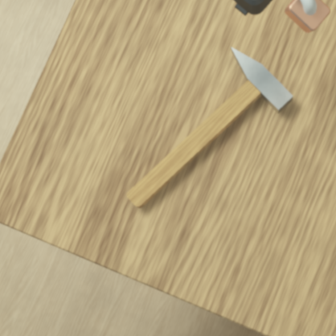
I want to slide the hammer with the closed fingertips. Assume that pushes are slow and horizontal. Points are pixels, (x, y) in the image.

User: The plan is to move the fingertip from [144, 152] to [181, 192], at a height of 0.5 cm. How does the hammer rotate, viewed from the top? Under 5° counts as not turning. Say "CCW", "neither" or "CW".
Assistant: CCW
